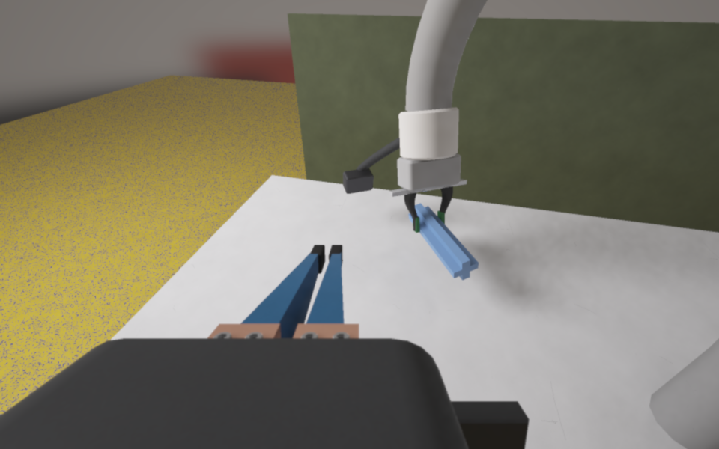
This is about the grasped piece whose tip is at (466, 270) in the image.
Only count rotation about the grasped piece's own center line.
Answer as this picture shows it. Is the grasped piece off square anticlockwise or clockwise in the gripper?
anticlockwise
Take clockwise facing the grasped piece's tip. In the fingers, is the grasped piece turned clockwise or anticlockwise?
anticlockwise
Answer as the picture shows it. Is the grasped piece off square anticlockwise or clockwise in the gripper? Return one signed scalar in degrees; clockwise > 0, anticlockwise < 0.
-15
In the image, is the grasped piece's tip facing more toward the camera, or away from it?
toward
